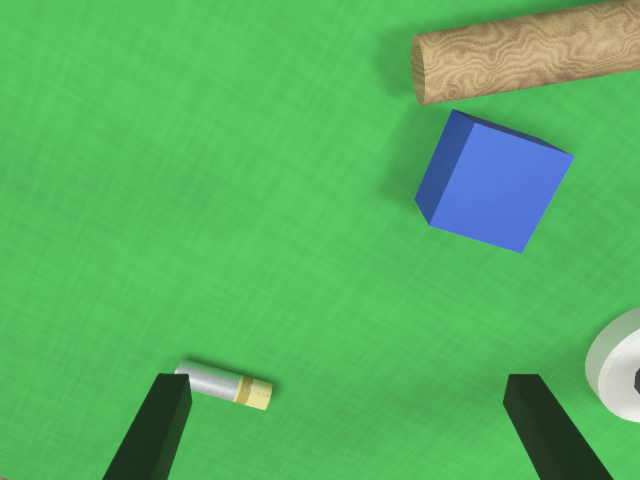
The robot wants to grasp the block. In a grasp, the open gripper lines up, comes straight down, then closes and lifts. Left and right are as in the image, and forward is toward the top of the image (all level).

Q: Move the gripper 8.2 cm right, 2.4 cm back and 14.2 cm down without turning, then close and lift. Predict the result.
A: The fingers miss it, and close on air.
